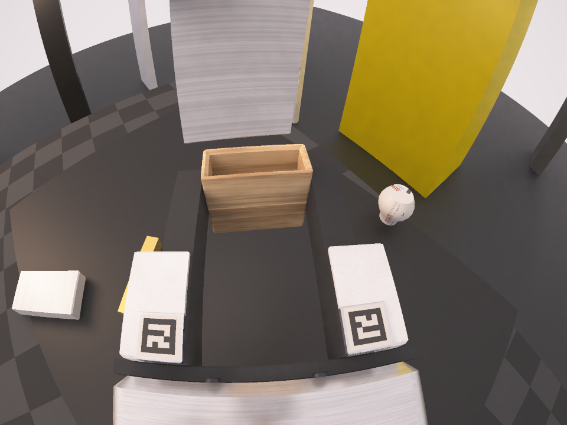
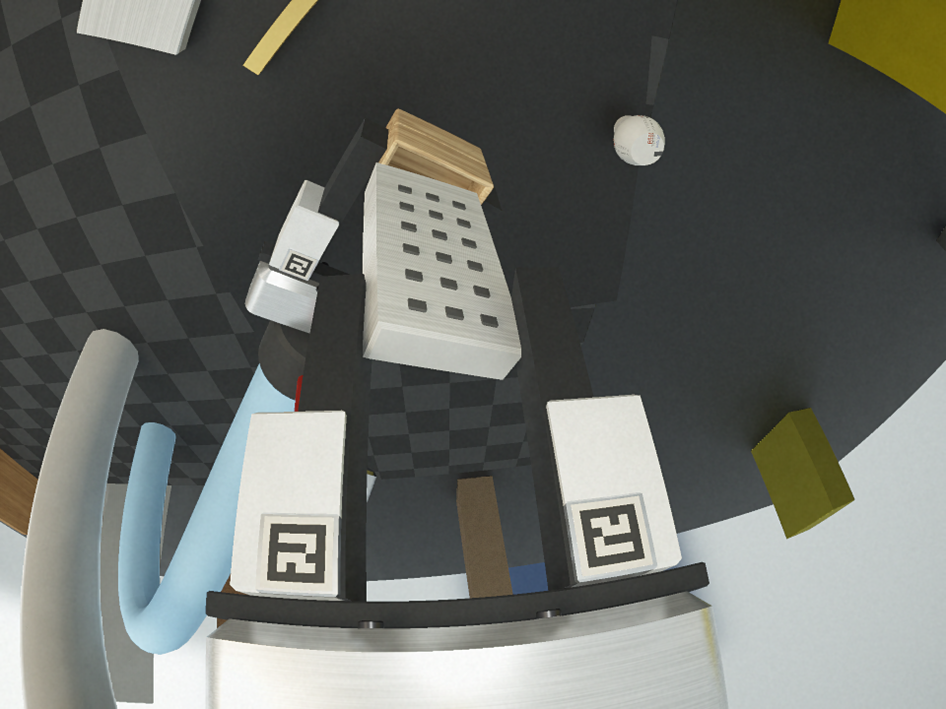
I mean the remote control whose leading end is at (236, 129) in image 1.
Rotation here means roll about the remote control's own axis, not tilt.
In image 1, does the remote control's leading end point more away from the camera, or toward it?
Away

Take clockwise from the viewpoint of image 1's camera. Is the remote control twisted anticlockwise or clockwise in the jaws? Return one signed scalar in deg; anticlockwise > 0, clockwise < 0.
-24.6

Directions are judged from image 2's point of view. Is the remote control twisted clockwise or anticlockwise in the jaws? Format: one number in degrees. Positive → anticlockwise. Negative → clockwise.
-24.6
